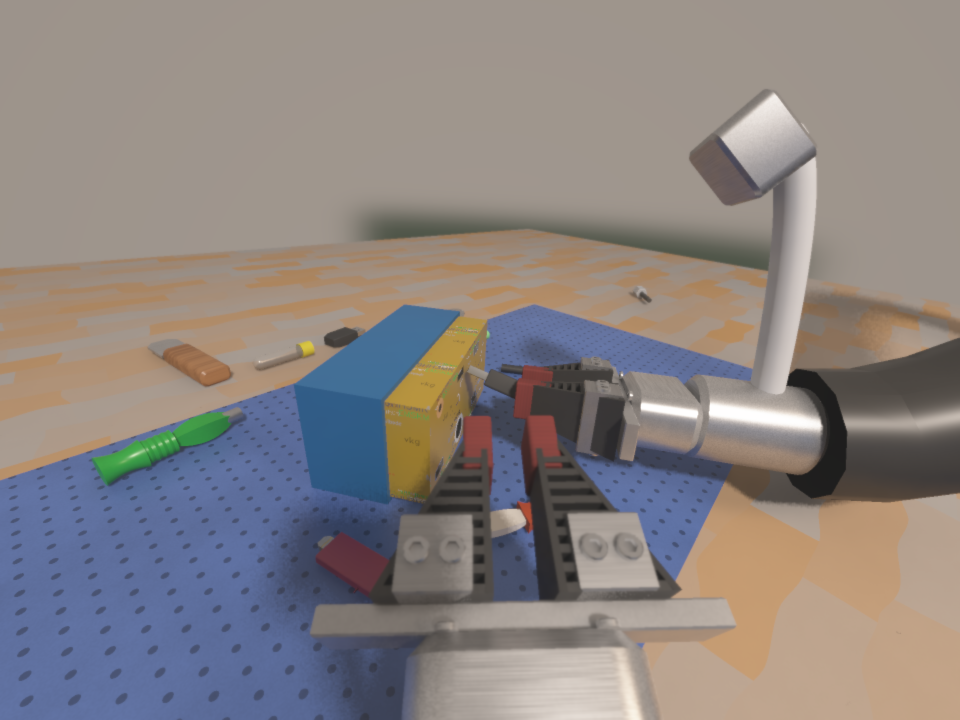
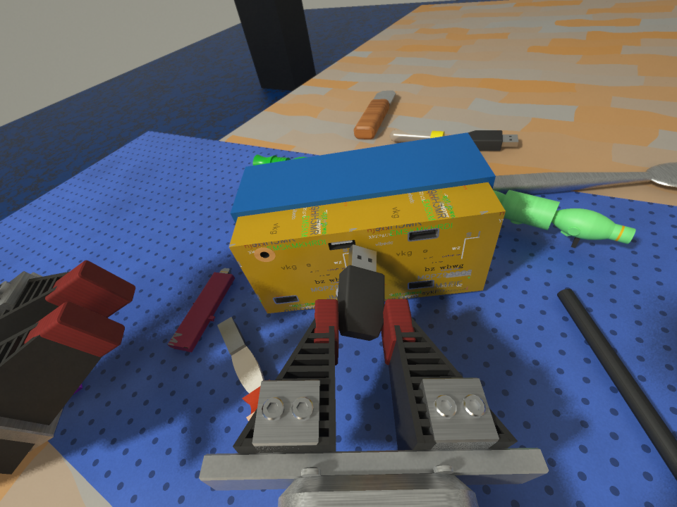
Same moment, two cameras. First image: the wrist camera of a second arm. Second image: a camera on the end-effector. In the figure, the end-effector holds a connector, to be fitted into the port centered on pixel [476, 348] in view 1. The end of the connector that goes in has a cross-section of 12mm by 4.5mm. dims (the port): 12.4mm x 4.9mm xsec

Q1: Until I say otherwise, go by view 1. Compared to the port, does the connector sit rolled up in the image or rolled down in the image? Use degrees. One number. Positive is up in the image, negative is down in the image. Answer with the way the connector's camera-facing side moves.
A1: 32.6
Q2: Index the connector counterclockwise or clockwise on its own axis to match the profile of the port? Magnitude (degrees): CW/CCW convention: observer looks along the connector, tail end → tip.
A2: 32.6 degrees counterclockwise
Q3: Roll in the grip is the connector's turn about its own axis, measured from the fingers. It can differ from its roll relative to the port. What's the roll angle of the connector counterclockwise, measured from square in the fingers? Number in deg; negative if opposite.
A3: -22.1
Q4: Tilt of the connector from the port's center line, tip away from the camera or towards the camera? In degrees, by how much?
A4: 1.2 degrees away
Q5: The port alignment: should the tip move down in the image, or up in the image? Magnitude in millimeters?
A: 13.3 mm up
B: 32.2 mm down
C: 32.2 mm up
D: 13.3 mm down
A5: A
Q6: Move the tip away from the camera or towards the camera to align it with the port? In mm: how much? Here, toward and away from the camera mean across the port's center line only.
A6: 24.0 mm away
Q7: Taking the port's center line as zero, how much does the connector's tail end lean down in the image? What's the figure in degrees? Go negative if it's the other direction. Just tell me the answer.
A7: 14.5
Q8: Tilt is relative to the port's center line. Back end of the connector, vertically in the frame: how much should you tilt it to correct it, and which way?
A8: 14.5°, up
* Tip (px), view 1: (470, 369)
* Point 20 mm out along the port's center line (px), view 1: (507, 352)
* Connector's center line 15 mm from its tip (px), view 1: (493, 380)
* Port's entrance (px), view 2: (423, 234)
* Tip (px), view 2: (362, 249)
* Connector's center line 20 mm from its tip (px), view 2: (361, 290)
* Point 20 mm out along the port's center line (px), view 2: (433, 269)
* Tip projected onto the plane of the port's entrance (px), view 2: (362, 244)
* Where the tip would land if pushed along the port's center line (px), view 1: (464, 368)
